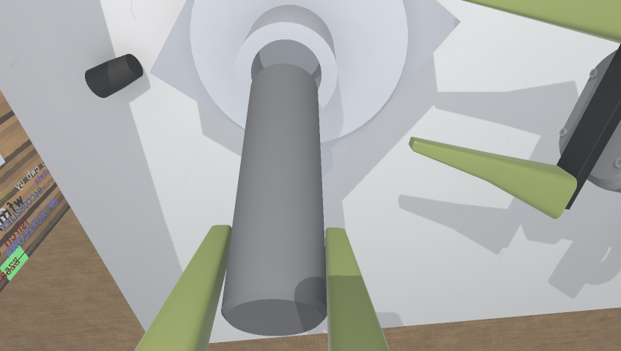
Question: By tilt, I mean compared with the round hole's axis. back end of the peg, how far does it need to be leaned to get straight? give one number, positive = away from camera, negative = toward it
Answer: -15°
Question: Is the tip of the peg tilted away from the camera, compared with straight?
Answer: No
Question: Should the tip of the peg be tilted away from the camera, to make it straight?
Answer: Yes
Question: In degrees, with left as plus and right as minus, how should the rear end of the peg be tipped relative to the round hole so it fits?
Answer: +4°
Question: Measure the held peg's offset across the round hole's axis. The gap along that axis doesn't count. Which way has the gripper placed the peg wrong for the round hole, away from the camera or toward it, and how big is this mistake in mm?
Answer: Away from the camera, 2 mm.
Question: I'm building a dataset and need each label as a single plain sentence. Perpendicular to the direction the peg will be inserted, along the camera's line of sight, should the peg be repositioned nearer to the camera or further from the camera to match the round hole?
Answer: It should be repositioned nearer to the camera.
